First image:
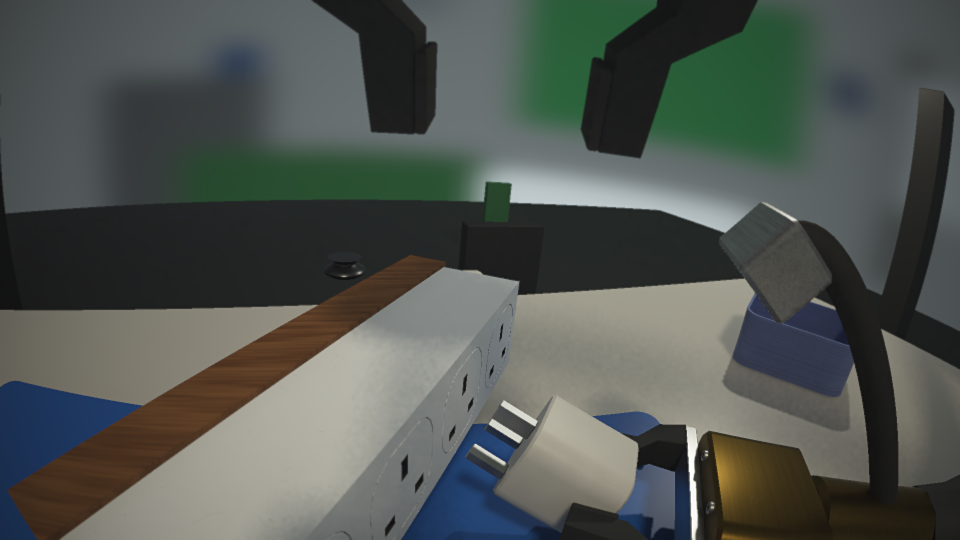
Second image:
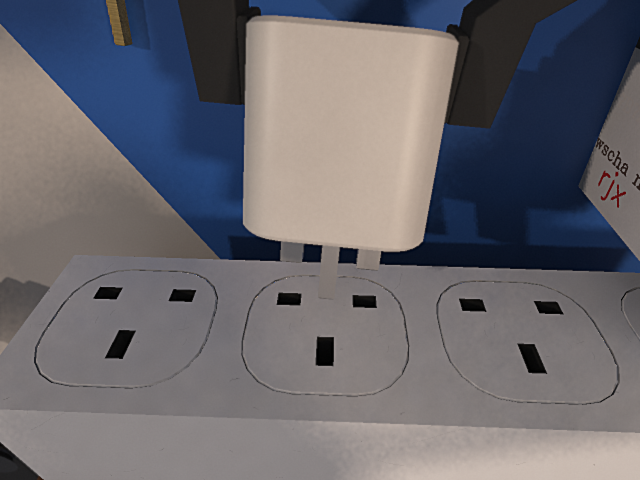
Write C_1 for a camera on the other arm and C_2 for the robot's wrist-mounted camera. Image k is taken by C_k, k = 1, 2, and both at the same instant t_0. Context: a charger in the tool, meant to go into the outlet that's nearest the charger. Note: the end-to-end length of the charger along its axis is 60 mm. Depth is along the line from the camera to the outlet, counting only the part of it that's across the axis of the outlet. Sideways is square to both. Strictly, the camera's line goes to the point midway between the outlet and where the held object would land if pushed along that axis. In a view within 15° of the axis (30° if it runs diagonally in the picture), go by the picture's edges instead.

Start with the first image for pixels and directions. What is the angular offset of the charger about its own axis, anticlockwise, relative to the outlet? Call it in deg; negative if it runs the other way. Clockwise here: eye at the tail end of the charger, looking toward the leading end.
-2
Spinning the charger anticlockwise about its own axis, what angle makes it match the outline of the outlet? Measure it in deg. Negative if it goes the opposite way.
2
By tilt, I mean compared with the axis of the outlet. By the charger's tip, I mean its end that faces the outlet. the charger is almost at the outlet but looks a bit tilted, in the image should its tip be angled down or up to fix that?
its tip should be angled down.
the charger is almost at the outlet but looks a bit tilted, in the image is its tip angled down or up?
its tip is angled up.
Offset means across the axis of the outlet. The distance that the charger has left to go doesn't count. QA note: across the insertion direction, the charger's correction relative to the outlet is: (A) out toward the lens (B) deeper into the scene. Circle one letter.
A
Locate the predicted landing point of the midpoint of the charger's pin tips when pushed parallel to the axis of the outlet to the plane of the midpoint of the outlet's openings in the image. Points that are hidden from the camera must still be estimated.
(462, 414)
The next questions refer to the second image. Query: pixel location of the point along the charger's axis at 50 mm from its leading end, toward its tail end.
(347, 82)
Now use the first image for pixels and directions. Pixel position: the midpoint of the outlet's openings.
(463, 399)
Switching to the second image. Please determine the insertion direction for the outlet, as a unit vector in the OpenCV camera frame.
[-0.02, 0.77, 0.64]
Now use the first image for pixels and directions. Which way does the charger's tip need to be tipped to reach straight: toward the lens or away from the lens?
Away from the lens, by 9°.
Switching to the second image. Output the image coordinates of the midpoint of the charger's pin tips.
(327, 278)
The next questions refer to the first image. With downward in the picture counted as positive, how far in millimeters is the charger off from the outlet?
+5.8 mm
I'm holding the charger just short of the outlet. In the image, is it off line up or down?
down
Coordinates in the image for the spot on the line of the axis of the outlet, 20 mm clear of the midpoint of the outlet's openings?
(510, 412)
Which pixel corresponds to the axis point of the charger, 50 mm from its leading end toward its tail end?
(591, 482)
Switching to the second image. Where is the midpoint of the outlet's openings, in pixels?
(325, 327)
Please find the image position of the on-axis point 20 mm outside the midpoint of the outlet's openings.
(327, 276)
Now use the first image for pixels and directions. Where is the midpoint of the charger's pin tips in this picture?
(488, 421)
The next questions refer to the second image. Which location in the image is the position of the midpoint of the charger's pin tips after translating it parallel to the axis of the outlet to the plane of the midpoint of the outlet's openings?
(327, 306)
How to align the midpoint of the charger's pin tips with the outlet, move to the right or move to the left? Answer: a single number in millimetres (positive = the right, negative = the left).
-0.2
